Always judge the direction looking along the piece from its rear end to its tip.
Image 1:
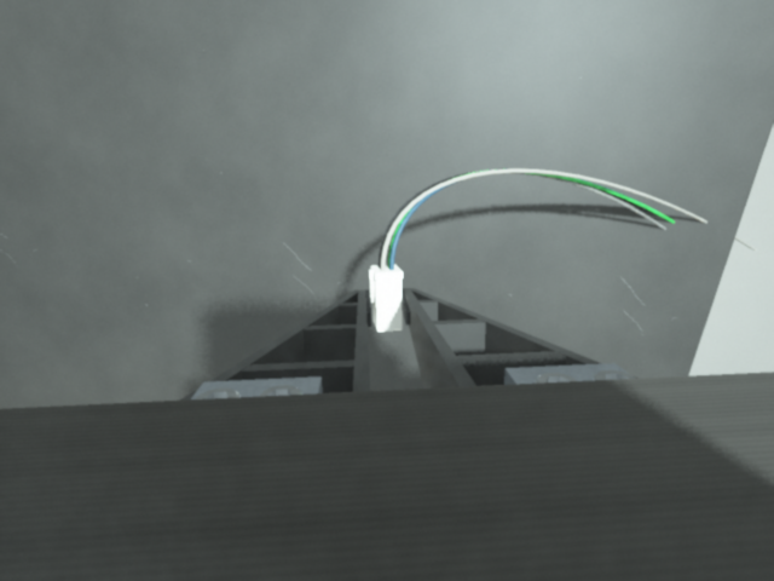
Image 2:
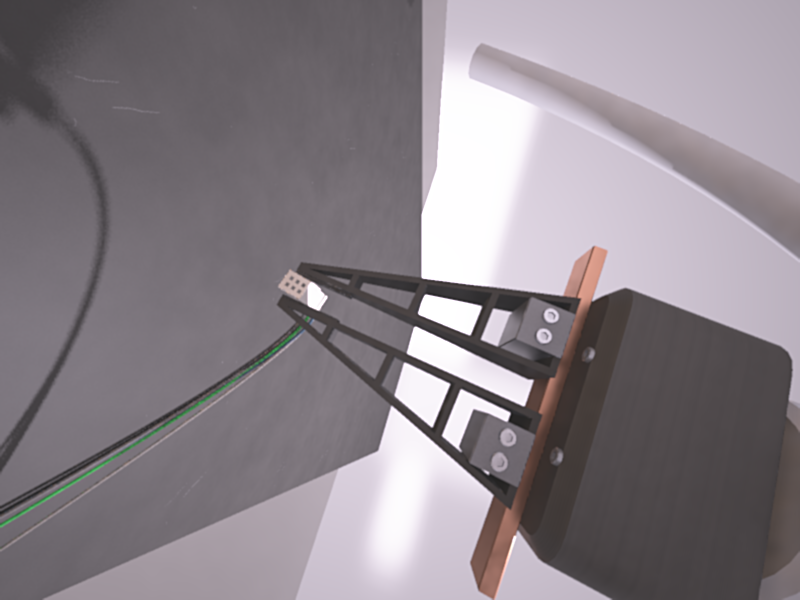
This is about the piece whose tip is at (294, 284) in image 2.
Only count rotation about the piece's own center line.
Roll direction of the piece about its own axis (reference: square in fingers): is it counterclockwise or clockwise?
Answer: counterclockwise
